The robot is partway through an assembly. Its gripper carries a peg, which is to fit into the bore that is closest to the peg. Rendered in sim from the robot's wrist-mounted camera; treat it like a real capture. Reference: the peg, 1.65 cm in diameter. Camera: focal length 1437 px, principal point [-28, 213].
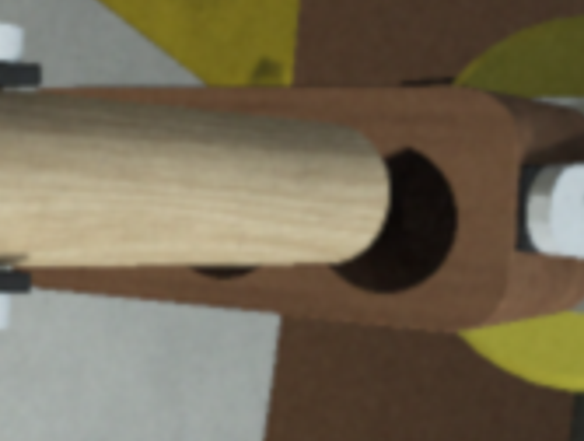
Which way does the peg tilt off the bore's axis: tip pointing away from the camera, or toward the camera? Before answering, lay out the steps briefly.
Tip at [335, 193]
50 mm back along its center line: [39, 179]
If it were straight, that would be at [106, 188]
The difference has a component of 71.0 px away from the camera
At about 8.91 px/mm, that's 71.0 / 8.91 = 8.0 mm
Its rear end leans asin(8.0 / 50) = 9° that way, so its tip points toward the camera
So: toward
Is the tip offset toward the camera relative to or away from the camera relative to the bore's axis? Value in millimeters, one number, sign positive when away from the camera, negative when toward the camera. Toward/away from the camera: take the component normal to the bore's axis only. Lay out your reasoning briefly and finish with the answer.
Tip at [335, 193], bore at [382, 218]
Gap along the axis ≈ 24.5 mm
Pushed straight in, it lands at [413, 195]
Its miss has a component of 30.4 px toward the camera
Scale that way ≈ 7.29 px/mm
Offset = 30.4 / 7.29 = 4.2 mm
So: -4.2
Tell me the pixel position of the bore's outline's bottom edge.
[382, 293]
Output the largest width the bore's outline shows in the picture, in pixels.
152 px
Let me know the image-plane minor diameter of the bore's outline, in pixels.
145 px
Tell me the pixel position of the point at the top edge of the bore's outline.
[383, 142]
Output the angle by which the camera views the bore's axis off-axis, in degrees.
22°
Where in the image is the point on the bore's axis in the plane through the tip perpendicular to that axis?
[302, 219]
